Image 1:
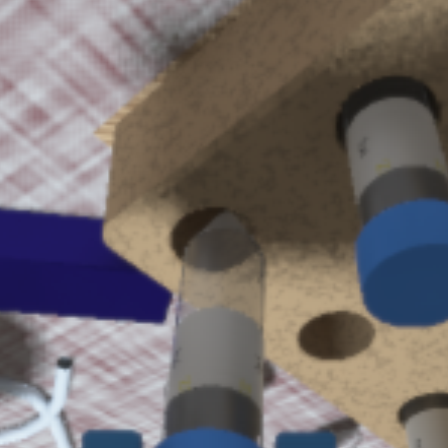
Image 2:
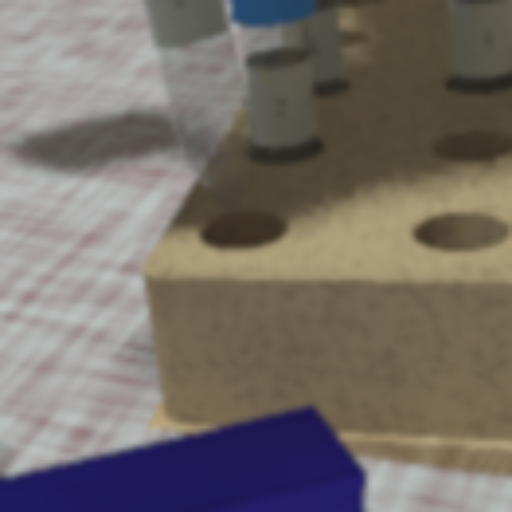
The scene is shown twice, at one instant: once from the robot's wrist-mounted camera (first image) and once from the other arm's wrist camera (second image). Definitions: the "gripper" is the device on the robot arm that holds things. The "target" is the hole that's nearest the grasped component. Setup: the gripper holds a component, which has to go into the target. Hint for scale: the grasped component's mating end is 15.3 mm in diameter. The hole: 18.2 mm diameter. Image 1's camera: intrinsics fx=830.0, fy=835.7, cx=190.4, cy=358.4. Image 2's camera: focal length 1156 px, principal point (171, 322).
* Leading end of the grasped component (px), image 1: (226, 220)
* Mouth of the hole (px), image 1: (213, 242)
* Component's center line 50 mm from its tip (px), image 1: (214, 402)
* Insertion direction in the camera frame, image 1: [0.01, -0.78, 0.62]
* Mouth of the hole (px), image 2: (244, 229)
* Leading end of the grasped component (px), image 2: (233, 207)
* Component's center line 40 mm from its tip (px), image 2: (187, 16)
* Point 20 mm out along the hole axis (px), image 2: (234, 135)
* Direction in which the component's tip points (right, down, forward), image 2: [0.24, 0.89, 0.39]
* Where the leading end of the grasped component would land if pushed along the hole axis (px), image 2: (233, 214)
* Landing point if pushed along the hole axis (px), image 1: (226, 214)
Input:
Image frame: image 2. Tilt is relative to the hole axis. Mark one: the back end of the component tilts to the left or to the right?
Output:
left
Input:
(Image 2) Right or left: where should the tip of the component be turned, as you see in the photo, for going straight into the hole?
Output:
left
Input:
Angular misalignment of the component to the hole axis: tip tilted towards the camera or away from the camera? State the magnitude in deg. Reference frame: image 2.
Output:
Towards, 5°
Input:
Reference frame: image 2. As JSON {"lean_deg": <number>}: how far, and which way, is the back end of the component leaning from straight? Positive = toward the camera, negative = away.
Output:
{"lean_deg": -5}
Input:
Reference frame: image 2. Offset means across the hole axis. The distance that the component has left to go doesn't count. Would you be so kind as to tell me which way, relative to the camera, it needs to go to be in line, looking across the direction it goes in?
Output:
Toward the camera
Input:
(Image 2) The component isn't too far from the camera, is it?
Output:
Yes, it is.
